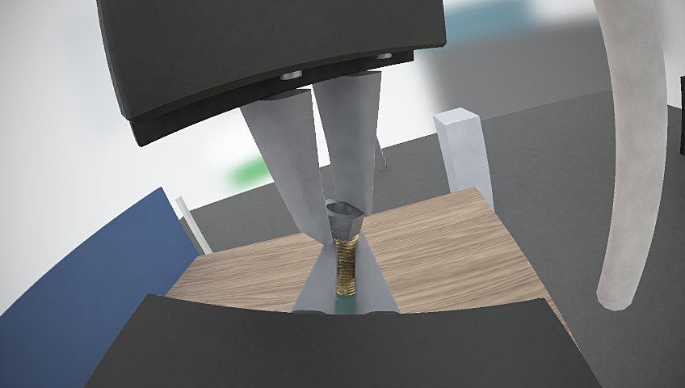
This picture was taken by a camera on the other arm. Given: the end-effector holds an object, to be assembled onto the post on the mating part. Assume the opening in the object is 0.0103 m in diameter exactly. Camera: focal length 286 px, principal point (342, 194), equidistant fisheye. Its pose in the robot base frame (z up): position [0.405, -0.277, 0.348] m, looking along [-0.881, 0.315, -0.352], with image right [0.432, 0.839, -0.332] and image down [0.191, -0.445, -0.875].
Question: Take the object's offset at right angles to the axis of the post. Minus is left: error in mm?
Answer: -4 mm

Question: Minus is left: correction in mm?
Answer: 4 mm

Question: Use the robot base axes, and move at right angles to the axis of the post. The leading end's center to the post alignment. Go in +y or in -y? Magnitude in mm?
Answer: +y, 4 mm

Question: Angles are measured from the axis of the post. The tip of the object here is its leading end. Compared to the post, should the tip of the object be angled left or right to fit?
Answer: Right.

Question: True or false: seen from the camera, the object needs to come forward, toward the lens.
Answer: False

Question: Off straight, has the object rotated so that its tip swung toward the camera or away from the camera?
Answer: Toward the camera

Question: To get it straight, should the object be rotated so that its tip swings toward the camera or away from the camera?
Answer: Away from the camera

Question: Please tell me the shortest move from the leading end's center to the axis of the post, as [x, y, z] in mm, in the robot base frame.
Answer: [0.6, 4.2, -1.3]

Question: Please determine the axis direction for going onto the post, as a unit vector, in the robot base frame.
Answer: [-0.21, -0.27, -0.94]
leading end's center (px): (335, 229)
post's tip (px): (346, 234)
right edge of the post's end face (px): (359, 234)
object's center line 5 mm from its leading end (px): (338, 217)
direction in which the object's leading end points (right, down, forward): [-0.20, 0.93, 0.32]
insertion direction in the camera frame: [0.00, 0.90, 0.43]
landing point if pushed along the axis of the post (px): (335, 236)
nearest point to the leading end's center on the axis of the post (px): (346, 227)
